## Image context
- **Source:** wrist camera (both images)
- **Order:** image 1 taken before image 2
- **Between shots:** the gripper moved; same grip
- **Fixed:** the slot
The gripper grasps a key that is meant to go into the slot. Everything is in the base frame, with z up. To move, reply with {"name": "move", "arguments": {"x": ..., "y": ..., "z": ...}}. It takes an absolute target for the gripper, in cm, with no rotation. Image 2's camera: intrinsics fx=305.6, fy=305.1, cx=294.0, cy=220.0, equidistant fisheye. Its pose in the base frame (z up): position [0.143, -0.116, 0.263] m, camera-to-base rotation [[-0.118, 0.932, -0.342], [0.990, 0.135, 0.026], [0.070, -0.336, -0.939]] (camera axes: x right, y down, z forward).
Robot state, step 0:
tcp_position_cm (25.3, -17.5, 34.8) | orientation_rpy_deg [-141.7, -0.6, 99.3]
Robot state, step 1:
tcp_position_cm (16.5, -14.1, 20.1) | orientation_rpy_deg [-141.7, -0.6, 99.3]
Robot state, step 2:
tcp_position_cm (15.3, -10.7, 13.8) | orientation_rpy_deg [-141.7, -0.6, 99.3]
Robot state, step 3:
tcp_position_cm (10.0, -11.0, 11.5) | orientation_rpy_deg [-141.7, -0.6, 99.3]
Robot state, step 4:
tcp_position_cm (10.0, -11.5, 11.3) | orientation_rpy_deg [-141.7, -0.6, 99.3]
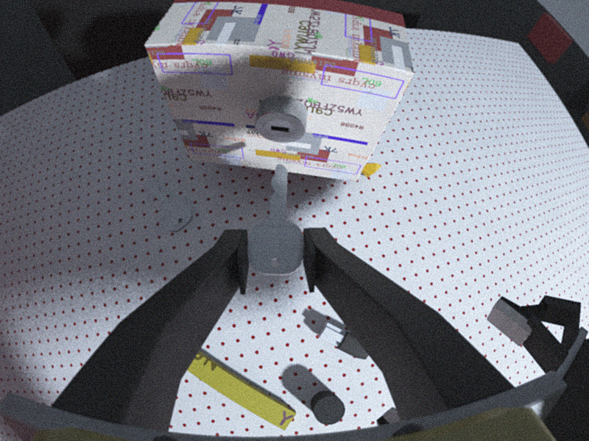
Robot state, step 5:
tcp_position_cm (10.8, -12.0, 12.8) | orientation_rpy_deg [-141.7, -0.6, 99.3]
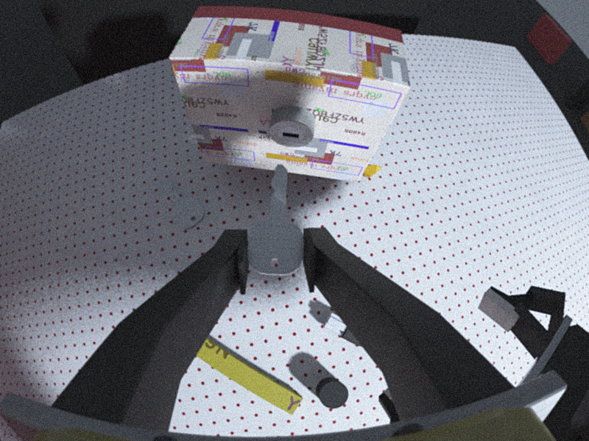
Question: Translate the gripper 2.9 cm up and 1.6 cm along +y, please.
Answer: {"name": "move", "arguments": {"x": 10.8, "y": -10.4, "z": 15.7}}
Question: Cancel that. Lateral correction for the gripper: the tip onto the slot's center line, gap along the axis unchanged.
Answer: {"name": "move", "arguments": {"x": 10.8, "y": -11.7, "z": 12.8}}
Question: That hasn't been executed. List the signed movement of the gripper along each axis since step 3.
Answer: (0.8, -1.0, 1.3)
